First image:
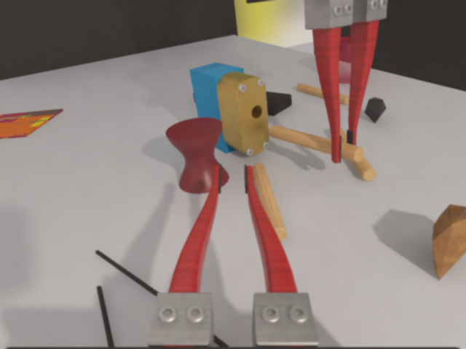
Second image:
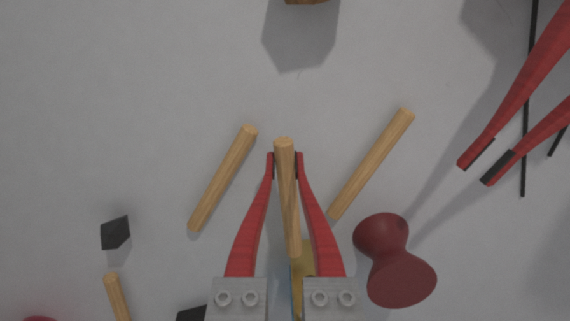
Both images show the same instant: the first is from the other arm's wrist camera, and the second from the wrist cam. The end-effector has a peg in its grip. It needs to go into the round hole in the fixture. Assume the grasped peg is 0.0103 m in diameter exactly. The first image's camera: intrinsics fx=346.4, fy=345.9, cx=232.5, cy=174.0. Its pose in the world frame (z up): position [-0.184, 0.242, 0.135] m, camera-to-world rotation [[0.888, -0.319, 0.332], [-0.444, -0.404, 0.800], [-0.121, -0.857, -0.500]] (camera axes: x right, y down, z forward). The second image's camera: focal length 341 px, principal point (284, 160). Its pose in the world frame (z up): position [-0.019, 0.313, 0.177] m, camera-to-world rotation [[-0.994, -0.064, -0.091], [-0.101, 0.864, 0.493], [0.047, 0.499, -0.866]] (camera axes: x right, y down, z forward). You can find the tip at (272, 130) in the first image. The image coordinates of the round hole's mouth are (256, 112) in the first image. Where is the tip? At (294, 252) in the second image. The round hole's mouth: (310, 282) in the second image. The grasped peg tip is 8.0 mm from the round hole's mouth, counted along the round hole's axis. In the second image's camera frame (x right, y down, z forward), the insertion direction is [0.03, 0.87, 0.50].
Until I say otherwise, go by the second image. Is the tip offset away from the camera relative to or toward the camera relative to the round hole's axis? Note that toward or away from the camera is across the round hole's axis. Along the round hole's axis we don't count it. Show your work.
The second image: tip at (294, 252), round hole at (310, 282)
The first image: tip at (272, 130), round hole at (256, 112)
Let g be the gap along the axis, d the offset away from the second image's camera, and s the offset to the right in the second image
s ≈ -9.9 mm
In the second image it looks 17.5 mm out along the axis: 0.65 g + 0.76 d + 0.03 s = 17.5
In the first image it looks 10.1 mm across the axis (down is positive): 0.89 d + 0.46 s = 10.1
Solving: g = 8.1 mm, d = 16.5 mm
Answer: Away

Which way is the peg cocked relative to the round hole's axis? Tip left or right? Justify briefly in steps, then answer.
Tip at (294, 252)
50 mm back along its center line: (288, 191)
If it were straight, that would be at (293, 187)
The difference has a component of 4.7 px left
At about 1.78 px/mm, that's 4.7 / 1.78 = 2.6 mm
Its tail end leans asin(2.6 / 50) = 3° that way, so its tip points right
Answer: Right

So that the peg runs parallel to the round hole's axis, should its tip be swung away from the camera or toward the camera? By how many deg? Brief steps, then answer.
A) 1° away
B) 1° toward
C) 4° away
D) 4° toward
If it were straight, the peg would be seen about 45° from end-on
It's seen about 41° from end-on
Its tail end leans 45 - 41 = 4° toward the camera, so its tip points away from the camera
Answer: D

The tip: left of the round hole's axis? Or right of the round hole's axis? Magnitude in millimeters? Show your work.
Tip at (294, 252), round hole at (310, 282)
Gap along the axis ≈ 8.0 mm
Pushed straight in, it lands at (294, 261)
Its miss has a component of 15.8 px left
Scale that way ≈ 1.59 px/mm
Offset = 15.8 / 1.59 = 9.9 mm
Answer: Left, 9.9 mm
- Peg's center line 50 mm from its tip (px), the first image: (320, 144)
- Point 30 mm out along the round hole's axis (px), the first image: (281, 121)
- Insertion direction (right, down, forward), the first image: [-0.56, -0.36, 0.75]
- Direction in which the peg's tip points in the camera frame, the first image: [-0.60, -0.28, 0.75]
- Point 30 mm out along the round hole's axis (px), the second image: (311, 245)
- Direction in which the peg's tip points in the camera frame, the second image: [0.09, 0.83, 0.55]
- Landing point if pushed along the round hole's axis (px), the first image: (266, 128)
